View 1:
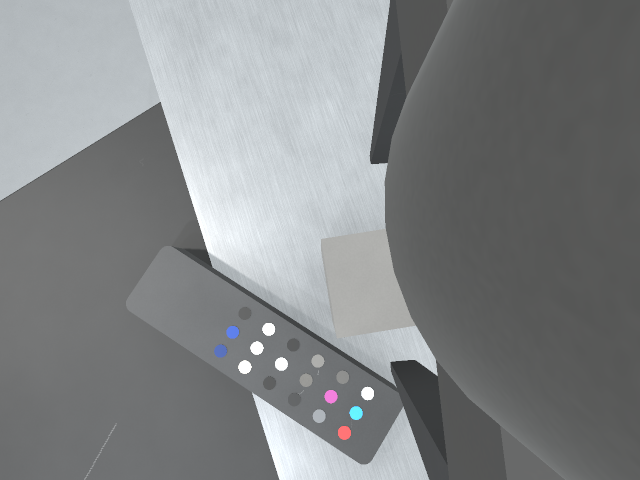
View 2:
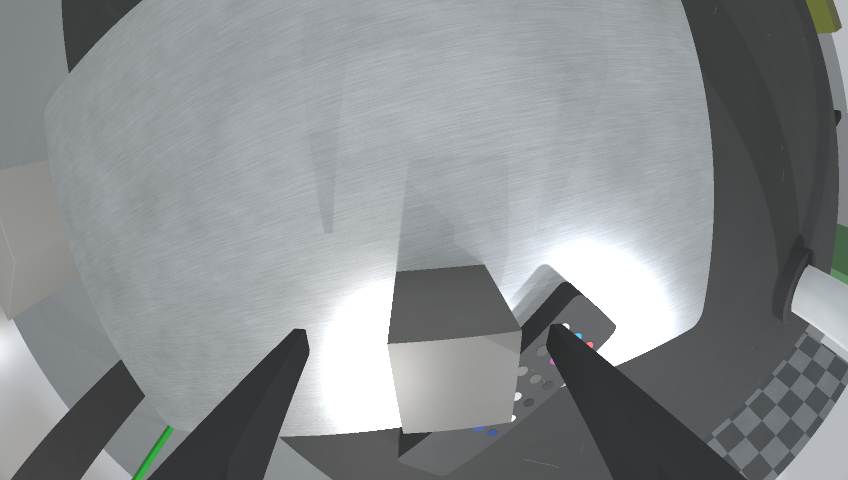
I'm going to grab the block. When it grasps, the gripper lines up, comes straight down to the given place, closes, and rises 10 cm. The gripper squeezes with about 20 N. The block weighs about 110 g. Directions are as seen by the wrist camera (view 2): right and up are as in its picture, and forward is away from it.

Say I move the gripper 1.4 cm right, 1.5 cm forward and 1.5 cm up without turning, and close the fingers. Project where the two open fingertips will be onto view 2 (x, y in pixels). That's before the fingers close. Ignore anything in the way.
[347, 298] and [564, 292]

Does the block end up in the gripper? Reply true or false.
true
